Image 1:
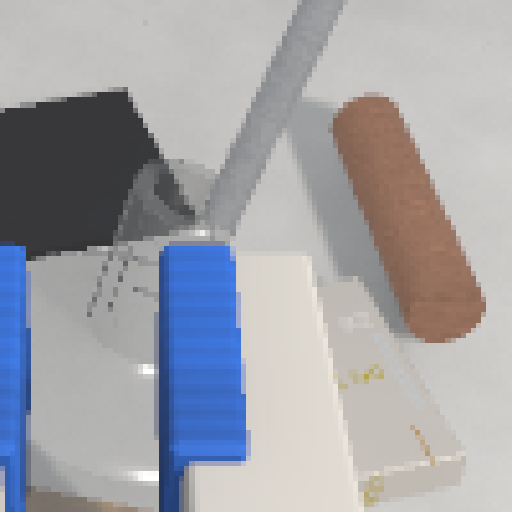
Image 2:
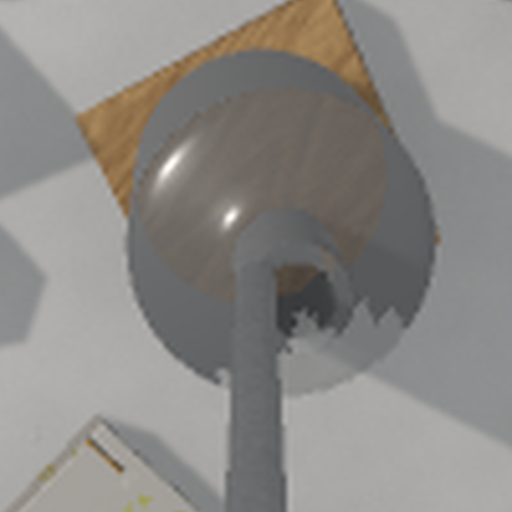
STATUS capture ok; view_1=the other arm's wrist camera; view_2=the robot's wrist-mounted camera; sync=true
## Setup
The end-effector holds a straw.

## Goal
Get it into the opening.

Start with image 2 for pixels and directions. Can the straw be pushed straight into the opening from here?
Not yet. Tilt the straw's tail end 2.8° right, pivoting on its tip. Shift the straw 6.8 mm right and 3.7 mm toward the bottom of the picture. Then slide it straight in.
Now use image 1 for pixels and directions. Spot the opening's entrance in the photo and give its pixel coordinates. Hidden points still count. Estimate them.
(189, 193)
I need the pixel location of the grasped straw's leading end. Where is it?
(219, 216)
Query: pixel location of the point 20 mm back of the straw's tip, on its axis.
(263, 124)
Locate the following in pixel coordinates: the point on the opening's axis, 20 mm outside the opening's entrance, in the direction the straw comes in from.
(226, 98)
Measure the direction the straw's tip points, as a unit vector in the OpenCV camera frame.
[-0.29, 0.70, 0.65]
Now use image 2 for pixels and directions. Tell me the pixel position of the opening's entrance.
(297, 300)
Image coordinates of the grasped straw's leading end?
(255, 280)
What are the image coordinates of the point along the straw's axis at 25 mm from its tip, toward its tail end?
(255, 317)
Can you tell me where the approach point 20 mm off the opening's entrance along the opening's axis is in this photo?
(307, 332)
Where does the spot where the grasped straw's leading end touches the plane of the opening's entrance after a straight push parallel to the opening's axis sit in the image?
(255, 278)
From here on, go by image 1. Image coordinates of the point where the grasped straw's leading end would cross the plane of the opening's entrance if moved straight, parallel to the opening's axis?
(216, 224)
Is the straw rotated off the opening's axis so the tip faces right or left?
Left
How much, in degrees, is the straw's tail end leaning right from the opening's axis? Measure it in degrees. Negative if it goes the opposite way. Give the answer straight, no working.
2.6
